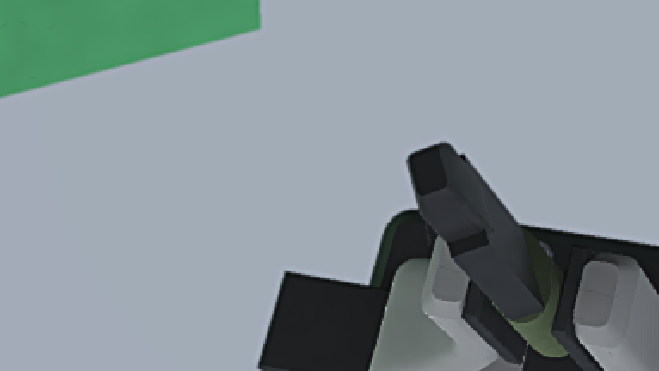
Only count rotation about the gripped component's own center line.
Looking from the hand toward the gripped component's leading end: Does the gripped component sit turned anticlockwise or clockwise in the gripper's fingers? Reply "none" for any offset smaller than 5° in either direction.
Clockwise

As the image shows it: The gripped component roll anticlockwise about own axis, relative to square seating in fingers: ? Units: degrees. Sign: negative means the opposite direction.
+29
